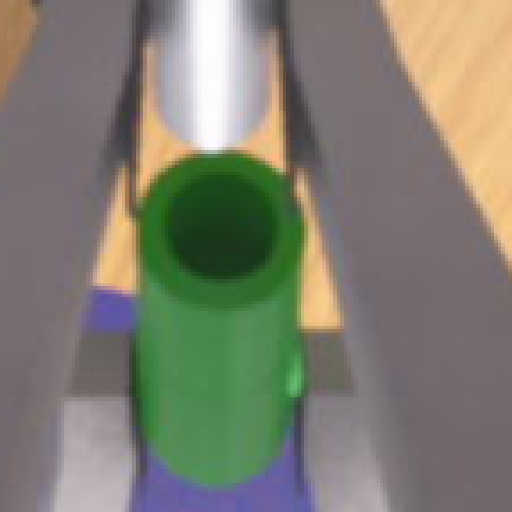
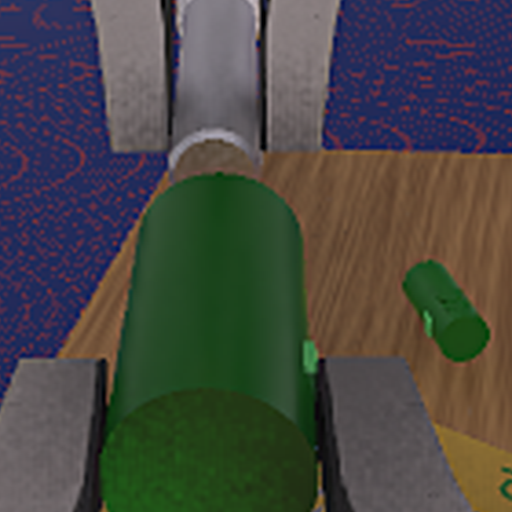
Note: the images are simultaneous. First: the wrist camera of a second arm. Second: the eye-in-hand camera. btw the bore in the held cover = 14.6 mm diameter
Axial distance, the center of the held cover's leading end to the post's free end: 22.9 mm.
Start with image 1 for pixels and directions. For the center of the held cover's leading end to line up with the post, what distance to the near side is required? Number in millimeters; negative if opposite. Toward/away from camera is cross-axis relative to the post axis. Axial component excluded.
-1.6

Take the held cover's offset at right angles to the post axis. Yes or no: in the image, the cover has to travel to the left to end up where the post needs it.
Yes
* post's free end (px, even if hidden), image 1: x=211, y=100
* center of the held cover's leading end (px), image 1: x=221, y=224
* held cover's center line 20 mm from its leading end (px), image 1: x=218, y=309
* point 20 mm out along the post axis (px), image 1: x=211, y=199
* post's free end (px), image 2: x=214, y=175
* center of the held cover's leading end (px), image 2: x=220, y=245
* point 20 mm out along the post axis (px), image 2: x=211, y=245
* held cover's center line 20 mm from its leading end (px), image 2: x=215, y=334
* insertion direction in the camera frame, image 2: [0.03, -0.34, 0.94]
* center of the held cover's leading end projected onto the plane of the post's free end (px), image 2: x=222, y=165
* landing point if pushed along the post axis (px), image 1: x=221, y=112

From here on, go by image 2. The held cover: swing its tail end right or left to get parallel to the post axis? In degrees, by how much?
0.8° right
